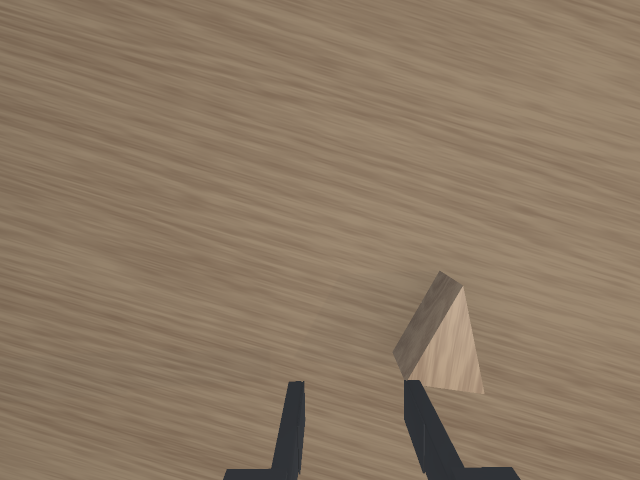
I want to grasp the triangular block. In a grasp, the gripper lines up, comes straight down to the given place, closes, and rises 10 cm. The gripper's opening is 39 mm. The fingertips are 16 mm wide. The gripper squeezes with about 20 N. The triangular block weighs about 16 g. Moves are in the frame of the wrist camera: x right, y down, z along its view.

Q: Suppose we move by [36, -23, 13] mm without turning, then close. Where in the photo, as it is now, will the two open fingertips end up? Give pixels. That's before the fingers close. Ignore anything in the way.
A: [391, 336] and [483, 335]

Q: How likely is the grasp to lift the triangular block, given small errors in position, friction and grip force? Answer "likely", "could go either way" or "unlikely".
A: likely
